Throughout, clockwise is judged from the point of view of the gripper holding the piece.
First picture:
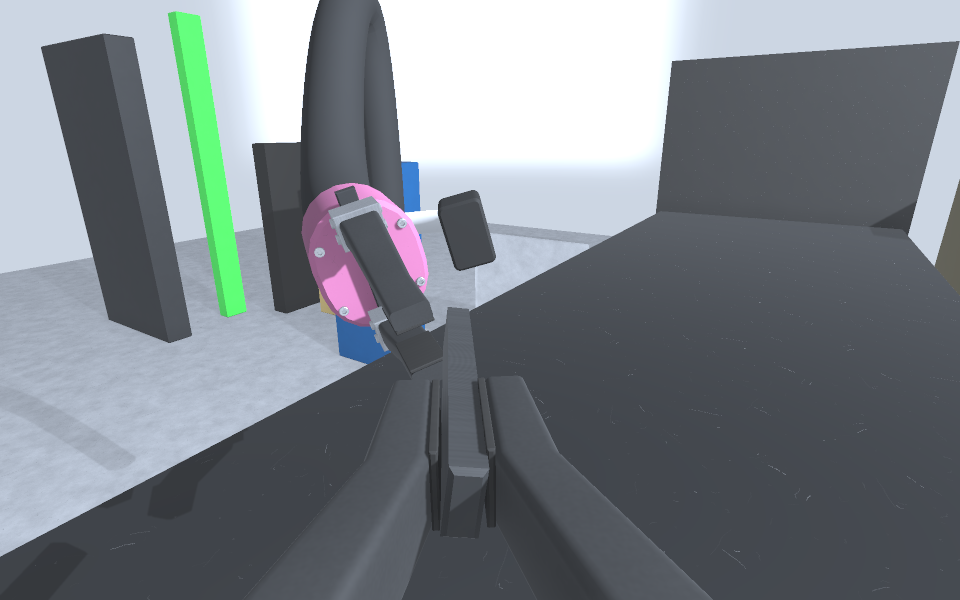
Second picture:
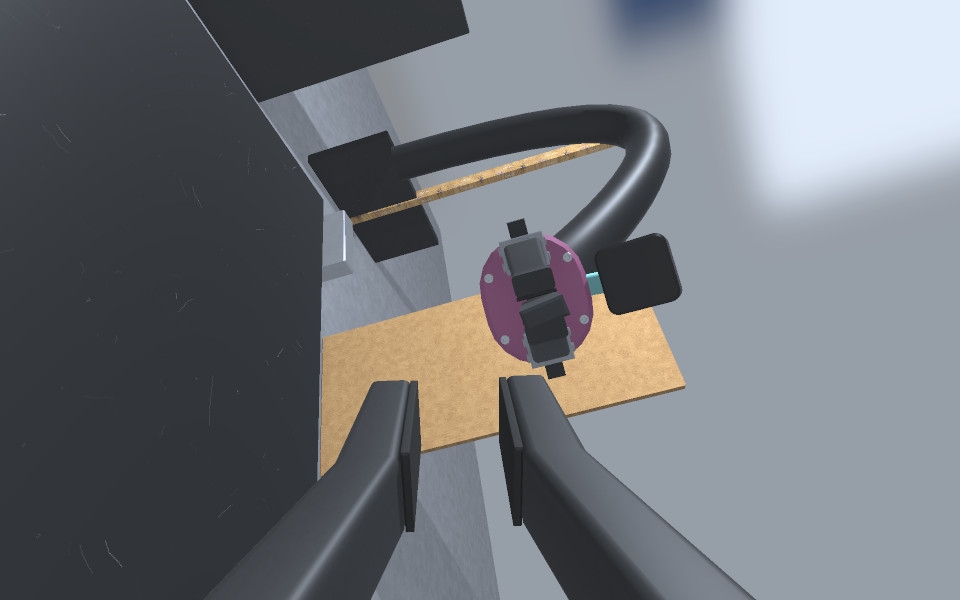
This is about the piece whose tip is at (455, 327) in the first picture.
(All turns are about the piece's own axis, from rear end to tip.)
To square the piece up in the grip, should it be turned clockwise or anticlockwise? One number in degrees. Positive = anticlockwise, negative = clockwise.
+8
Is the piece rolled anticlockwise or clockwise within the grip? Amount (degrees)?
Clockwise, 8°
